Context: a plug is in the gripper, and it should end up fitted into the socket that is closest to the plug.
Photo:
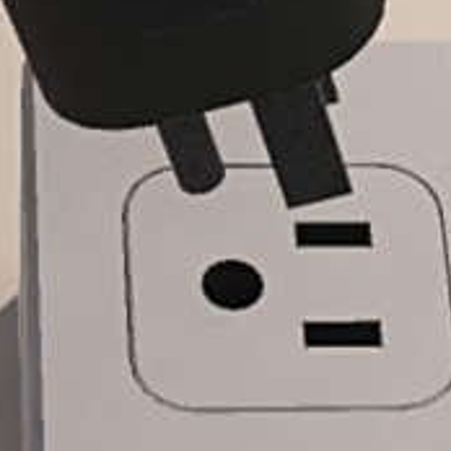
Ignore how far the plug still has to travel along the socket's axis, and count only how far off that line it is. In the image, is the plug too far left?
Yes

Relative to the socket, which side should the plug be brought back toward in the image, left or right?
Right

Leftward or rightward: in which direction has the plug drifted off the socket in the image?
Leftward

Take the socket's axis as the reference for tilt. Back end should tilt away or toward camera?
toward

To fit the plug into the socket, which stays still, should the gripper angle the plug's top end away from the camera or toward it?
Angle the top end 5 degrees toward the camera.

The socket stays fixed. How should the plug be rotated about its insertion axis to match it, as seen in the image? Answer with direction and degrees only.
clockwise 2 degrees

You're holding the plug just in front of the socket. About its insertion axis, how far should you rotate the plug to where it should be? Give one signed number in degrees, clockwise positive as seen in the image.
+2°

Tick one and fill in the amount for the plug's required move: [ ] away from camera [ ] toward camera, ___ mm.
Away from camera, 4 mm

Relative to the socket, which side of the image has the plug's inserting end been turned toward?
Right

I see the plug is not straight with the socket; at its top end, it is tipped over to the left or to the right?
It is tipped to the left.

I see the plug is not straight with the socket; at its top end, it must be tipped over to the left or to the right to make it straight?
It must be tipped to the right.
